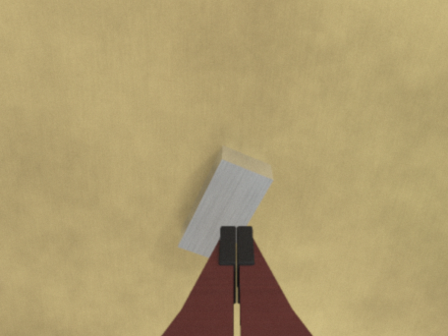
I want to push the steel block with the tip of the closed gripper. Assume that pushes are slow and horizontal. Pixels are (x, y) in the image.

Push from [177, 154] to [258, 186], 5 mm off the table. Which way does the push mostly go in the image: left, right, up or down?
right

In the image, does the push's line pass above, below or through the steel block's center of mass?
Above it

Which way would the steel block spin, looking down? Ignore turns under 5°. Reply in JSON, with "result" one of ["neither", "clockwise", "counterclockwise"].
{"result": "clockwise"}
